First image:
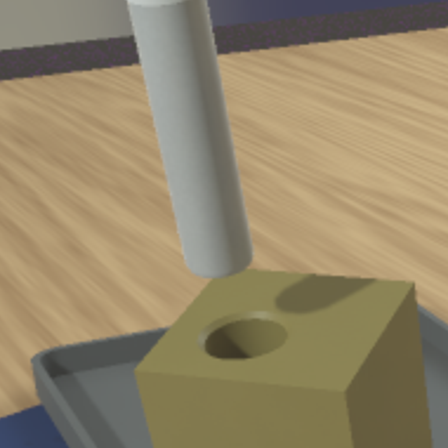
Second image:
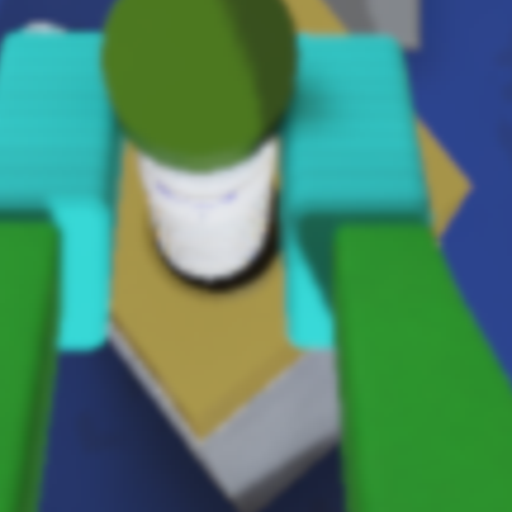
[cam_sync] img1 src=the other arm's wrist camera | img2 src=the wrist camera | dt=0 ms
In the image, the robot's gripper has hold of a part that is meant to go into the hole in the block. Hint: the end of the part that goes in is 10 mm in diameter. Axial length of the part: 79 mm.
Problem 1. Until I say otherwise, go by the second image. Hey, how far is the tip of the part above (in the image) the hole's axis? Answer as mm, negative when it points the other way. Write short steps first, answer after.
Tip at (210, 219), hole at (219, 222)
Gap along the axis ≈ 12.2 mm
Pushed straight in, it lands at (211, 236)
Its miss has a component of 13.7 px toward the bottom of the picture
Scale that way ≈ 11.07 px/mm
Offset = 13.7 / 11.07 = 1.2 mm
Final answer: -1.2

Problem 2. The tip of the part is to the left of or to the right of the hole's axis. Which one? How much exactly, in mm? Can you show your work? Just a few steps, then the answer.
Tip at (210, 219), hole at (219, 222)
Gap along the axis ≈ 12.2 mm
Pushed straight in, it lands at (211, 236)
Its miss has a component of 7.1 px left
Scale that way ≈ 10.73 px/mm
Offset = 7.1 / 10.73 = 0.7 mm
Final answer: Left, 0.7 mm

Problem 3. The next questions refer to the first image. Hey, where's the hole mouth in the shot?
(244, 334)

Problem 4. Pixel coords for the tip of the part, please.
(221, 263)

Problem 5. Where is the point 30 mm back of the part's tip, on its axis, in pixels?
(179, 60)

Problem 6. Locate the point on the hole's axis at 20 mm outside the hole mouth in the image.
(221, 212)

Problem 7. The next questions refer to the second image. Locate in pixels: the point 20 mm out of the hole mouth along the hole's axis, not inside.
(218, 192)

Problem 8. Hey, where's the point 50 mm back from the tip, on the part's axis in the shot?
(205, 130)

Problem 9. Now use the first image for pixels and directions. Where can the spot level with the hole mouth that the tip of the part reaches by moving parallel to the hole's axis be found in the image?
(235, 335)
